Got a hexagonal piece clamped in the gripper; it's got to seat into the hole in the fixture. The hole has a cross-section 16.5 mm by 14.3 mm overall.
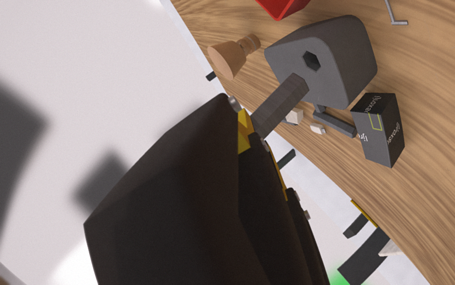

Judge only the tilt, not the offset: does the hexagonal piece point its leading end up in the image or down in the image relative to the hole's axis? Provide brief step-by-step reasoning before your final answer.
Leading end at (299, 82)
30 mm back along its center line: (263, 120)
If it were straight, that would be at (259, 114)
The difference has a component of 7.4 px down in the image
At about 1.99 px/mm, that's 7.4 / 1.99 = 3.7 mm
Its rear end leans asin(3.7 / 30) = 7° that way, so its leading end points up in the image
=> Up

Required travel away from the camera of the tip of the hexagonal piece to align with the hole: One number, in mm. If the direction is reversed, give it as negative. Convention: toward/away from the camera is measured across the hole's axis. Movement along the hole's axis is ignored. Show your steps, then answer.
Leading end at (299, 82), hole at (310, 61)
Gap along the axis ≈ 28.6 mm
Pushed straight in, it lands at (328, 59)
Its miss has a component of 15.6 px toward the camera
Scale that way ≈ 0.94 px/mm
Offset = 15.6 / 0.94 = 16.6 mm
=> +16.6

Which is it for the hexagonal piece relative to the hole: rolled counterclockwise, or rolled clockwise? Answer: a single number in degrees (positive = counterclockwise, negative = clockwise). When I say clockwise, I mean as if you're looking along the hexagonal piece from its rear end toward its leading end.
-8

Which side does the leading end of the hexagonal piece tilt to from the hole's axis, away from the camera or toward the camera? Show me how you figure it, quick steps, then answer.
Leading end at (299, 82)
30 mm back along its center line: (263, 120)
If it were straight, that would be at (259, 114)
The difference has a component of 1.0 px away from the camera
At about 0.53 px/mm, that's 1.0 / 0.53 = 1.9 mm
Its rear end leans asin(1.9 / 30) = 4° that way, so its leading end points toward the camera
=> Toward
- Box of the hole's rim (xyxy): [302, 51, 319, 71]
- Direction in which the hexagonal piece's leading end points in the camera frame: [0.70, -0.72, -0.03]
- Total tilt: 8°
